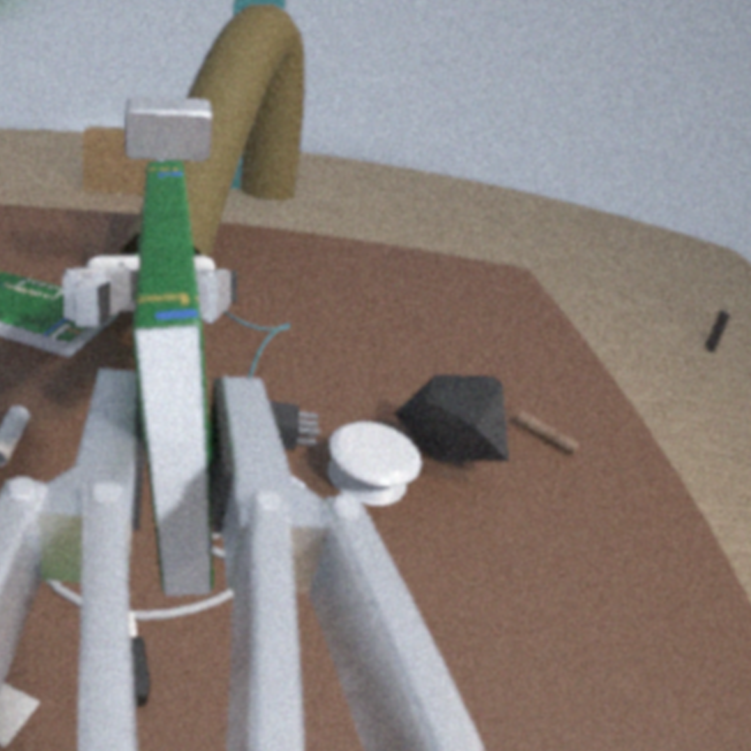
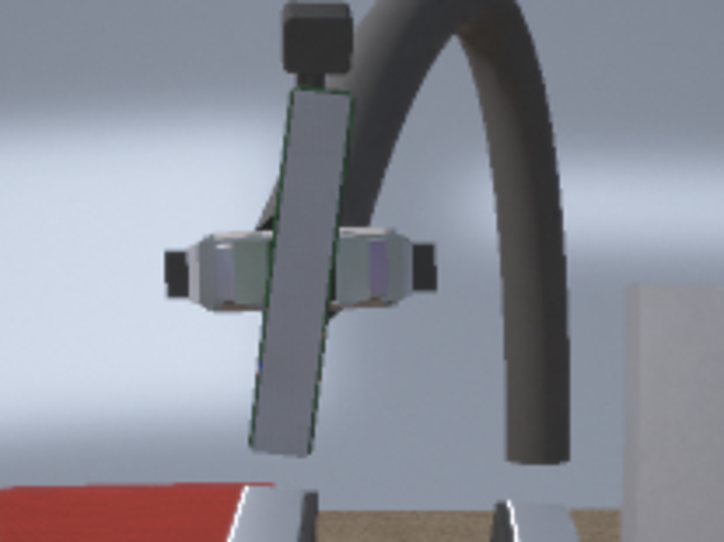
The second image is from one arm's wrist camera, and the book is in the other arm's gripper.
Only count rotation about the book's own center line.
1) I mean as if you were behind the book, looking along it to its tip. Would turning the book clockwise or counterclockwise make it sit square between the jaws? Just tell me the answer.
clockwise
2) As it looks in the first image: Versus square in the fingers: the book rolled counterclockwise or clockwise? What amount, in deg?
8° counterclockwise
